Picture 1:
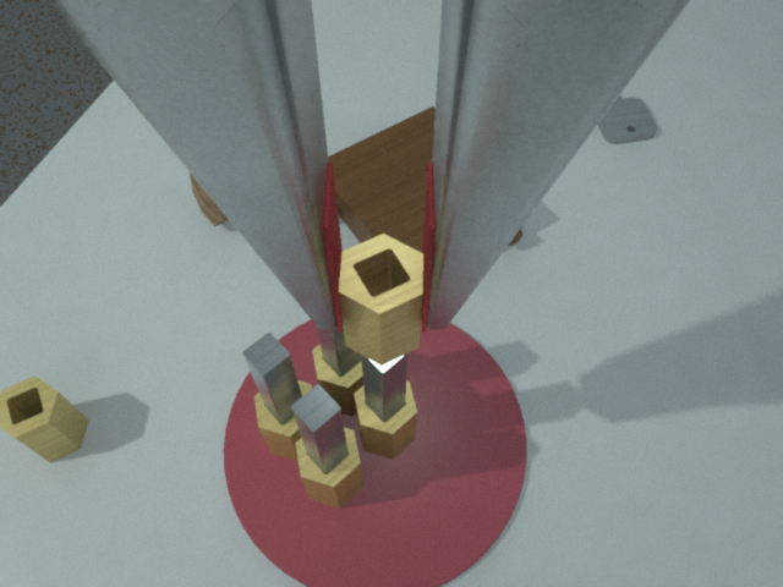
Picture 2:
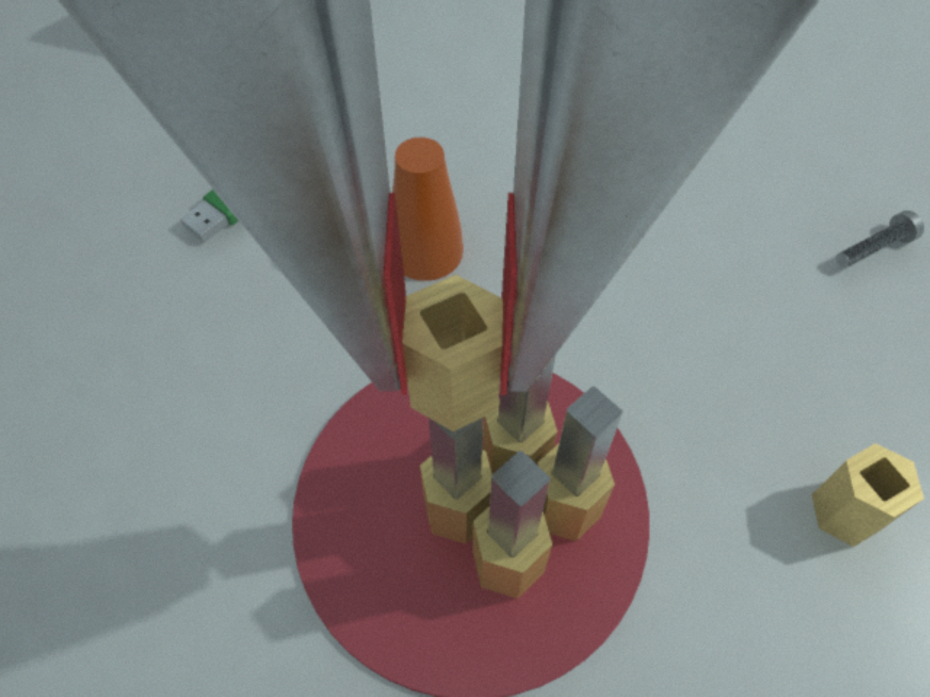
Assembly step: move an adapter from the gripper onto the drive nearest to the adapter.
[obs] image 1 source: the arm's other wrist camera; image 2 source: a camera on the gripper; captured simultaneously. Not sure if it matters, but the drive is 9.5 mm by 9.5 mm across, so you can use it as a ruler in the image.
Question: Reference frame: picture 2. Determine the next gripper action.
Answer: Roll the adapter 14.7° anticlockwise, as seen from its top. Then push it straight on.
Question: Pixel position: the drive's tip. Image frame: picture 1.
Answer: (384, 350)
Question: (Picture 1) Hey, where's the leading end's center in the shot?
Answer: (383, 328)
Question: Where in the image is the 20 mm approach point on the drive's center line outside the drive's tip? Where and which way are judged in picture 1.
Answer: (383, 314)
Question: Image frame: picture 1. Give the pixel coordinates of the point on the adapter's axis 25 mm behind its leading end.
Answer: (381, 276)
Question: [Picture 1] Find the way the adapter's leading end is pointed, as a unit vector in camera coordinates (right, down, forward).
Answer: [0.00, 0.53, 0.85]
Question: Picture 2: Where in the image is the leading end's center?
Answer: (455, 387)
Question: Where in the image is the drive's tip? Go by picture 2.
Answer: (455, 414)
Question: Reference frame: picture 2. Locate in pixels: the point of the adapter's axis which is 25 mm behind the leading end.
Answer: (453, 325)
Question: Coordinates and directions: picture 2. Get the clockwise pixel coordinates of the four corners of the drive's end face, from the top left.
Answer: (426, 413), (456, 388), (484, 415), (454, 441)
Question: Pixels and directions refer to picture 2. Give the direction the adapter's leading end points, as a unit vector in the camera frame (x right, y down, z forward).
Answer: [0.00, 0.53, 0.85]
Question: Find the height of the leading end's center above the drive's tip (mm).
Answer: 12.9 mm
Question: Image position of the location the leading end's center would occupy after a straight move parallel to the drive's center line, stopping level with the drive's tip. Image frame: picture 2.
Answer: (455, 413)
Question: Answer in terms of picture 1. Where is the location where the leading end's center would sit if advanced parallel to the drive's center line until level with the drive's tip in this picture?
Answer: (383, 350)
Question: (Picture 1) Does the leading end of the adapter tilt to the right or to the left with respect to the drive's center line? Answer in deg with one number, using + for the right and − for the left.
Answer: 0.0
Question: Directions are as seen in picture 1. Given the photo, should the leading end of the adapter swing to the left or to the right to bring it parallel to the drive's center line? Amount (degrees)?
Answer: 0.0°
